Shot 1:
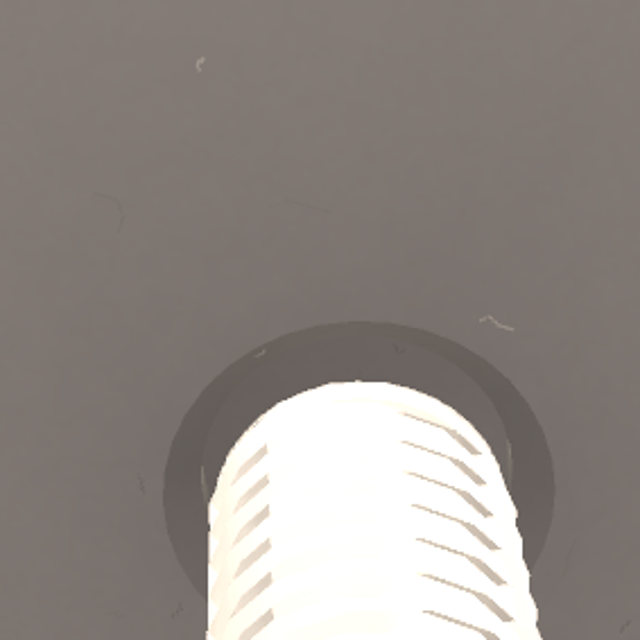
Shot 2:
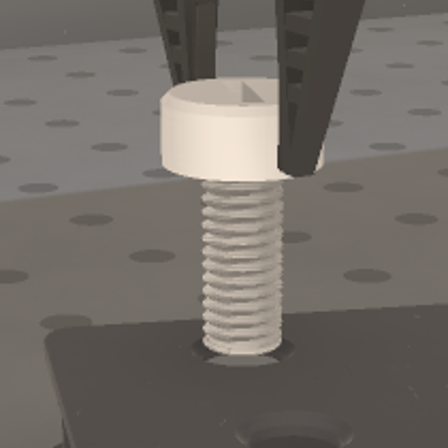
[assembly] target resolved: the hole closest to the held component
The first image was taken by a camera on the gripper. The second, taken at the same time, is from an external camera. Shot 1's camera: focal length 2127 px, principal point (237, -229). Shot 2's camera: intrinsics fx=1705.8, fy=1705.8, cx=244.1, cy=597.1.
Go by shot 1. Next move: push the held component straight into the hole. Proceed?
Yes. It's lined up and straight, so guide it straight in.
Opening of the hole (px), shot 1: (358, 496)
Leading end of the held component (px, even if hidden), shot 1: (359, 506)
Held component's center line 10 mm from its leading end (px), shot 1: (371, 631)
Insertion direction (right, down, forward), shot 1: [0.00, -0.27, 0.96]
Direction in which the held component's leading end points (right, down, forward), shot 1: [0.00, -0.27, 0.96]
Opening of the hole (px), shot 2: (242, 348)
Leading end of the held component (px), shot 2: (242, 343)
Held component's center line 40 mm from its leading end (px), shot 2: (242, 138)
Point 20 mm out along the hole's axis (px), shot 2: (242, 249)
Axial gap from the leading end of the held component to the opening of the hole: 0.0011 m
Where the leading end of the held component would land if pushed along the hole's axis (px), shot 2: (242, 348)
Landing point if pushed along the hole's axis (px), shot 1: (358, 494)
